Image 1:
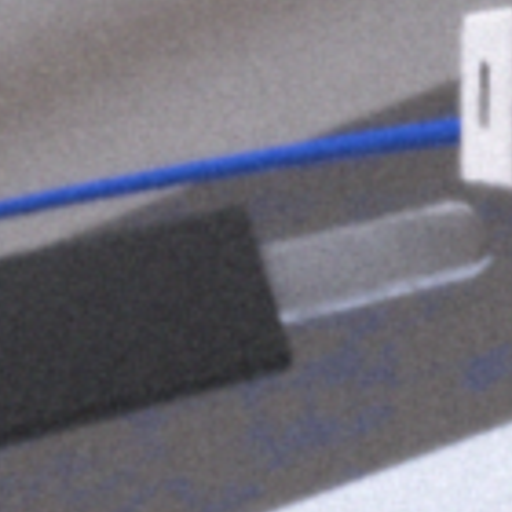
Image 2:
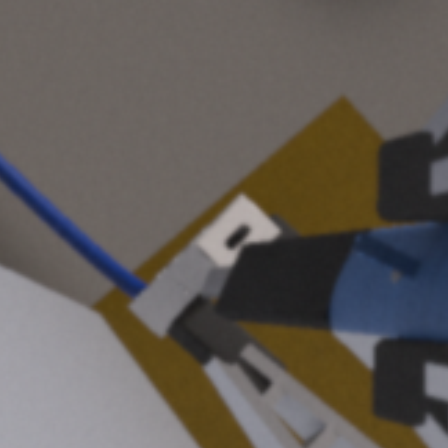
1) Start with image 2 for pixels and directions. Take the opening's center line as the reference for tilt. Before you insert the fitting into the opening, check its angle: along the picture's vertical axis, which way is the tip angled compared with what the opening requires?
Up
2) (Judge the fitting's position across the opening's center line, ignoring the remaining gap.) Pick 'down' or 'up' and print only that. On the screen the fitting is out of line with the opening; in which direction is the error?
down
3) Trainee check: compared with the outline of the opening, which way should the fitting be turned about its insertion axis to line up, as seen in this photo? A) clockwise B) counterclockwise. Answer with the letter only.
A
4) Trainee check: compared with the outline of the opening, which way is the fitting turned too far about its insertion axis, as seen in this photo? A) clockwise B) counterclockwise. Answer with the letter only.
B
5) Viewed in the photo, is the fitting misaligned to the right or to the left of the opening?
Left
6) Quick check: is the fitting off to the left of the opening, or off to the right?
It's off to the left.
